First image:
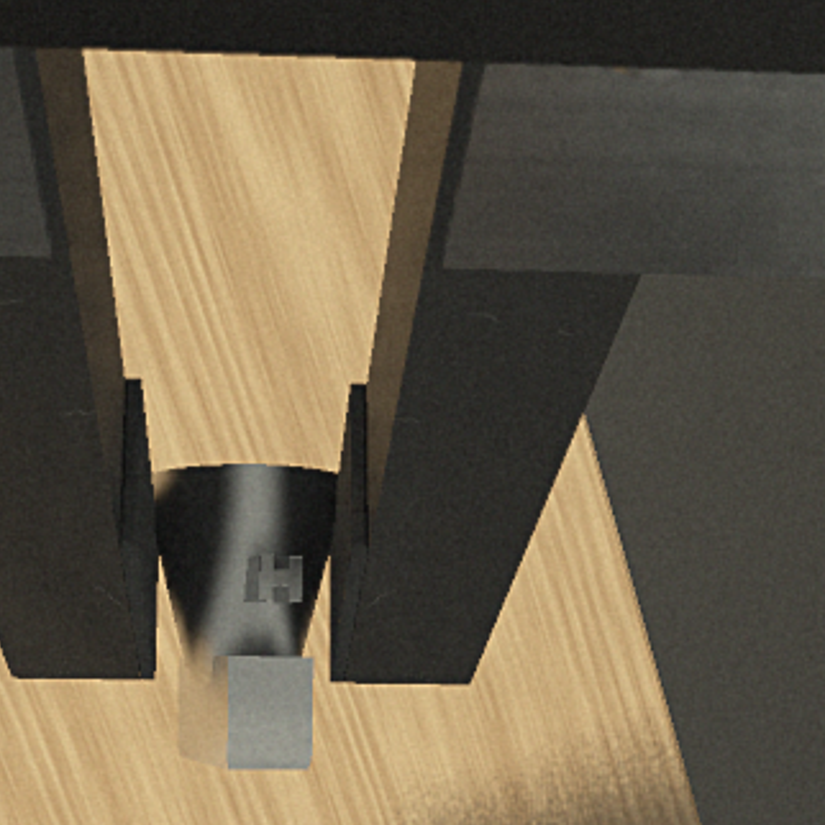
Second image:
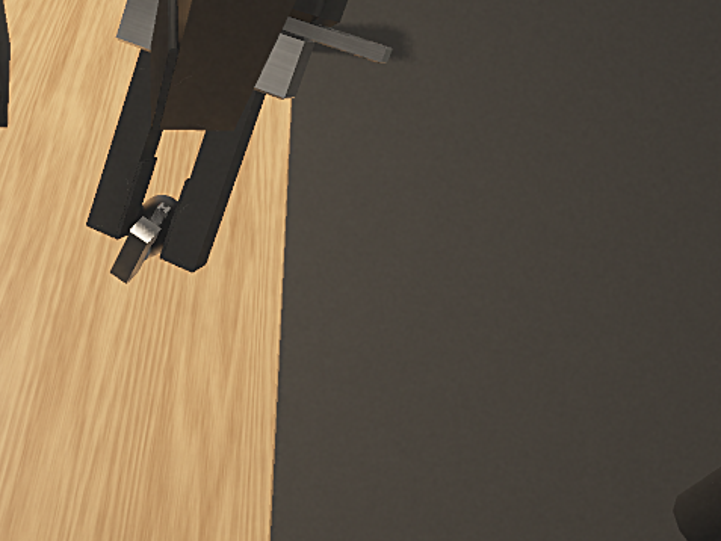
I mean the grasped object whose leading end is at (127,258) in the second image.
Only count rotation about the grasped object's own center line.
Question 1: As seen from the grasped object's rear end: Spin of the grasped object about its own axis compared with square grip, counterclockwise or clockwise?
counterclockwise
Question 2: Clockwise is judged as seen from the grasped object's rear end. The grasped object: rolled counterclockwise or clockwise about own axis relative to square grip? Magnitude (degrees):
13° counterclockwise
